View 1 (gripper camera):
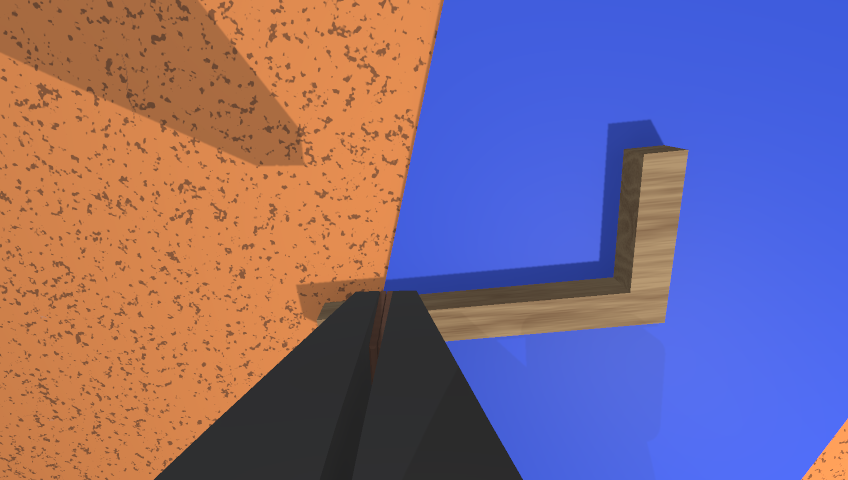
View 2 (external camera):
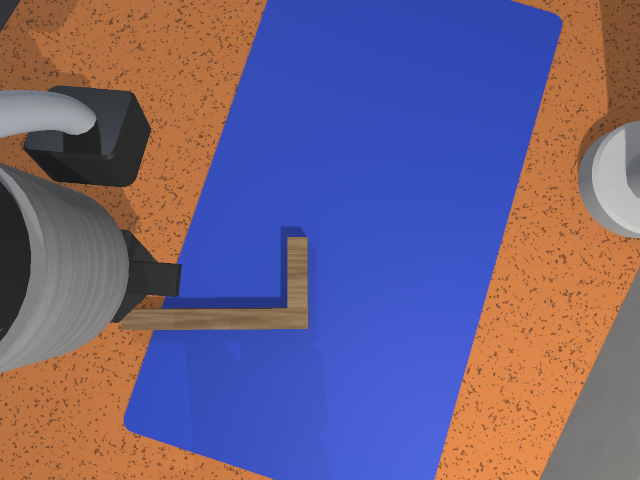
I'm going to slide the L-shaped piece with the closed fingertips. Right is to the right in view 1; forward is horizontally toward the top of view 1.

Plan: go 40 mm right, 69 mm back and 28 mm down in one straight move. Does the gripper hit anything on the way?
No.
